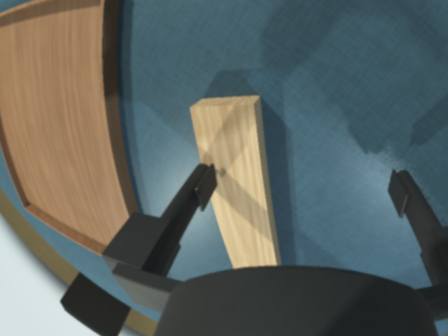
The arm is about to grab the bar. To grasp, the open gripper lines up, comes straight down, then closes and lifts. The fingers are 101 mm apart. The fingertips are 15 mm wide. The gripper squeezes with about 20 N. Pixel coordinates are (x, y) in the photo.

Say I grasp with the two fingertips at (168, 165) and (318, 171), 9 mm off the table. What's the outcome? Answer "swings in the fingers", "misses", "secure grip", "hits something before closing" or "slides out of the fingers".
secure grip
